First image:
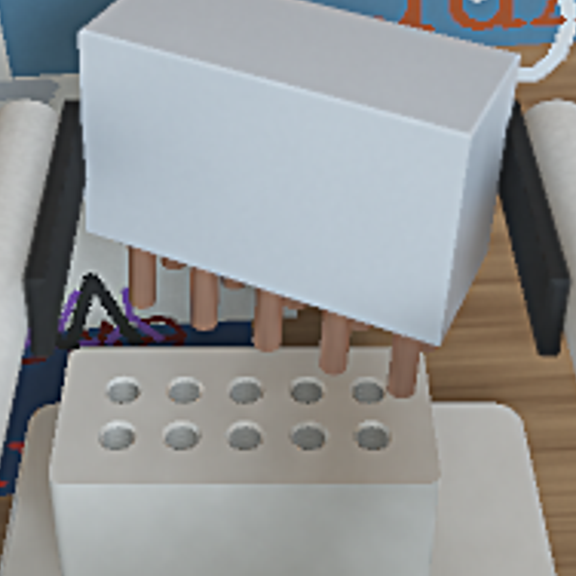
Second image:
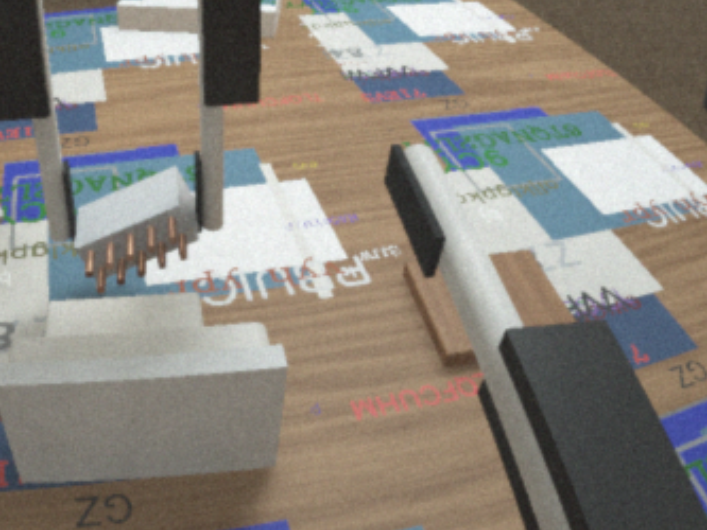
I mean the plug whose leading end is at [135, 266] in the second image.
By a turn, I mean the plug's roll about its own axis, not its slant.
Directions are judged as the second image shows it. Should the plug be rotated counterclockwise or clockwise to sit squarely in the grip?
Clockwise
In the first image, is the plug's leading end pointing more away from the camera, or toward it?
Away
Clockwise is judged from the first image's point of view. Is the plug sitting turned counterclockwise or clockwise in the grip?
Clockwise
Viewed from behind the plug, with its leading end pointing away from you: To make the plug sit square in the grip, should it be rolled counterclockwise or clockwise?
Counterclockwise
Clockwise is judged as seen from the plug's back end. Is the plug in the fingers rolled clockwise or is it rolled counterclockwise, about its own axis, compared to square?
Clockwise
